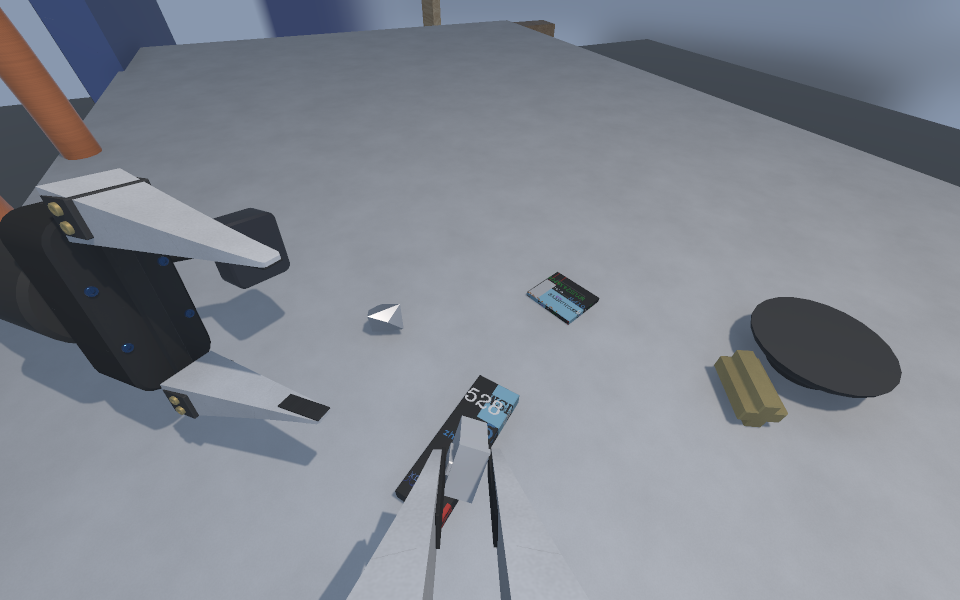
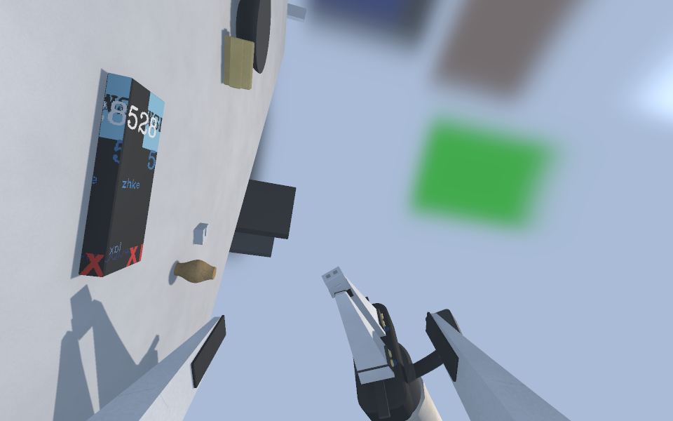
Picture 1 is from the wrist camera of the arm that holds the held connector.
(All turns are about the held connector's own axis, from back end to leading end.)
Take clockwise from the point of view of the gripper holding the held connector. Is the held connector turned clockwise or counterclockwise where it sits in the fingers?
Clockwise
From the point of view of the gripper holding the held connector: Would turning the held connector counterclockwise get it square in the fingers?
Yes
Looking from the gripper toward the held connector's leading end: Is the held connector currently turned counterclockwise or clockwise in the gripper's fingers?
Clockwise
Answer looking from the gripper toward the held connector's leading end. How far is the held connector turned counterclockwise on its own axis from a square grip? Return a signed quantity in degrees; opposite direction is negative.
-18
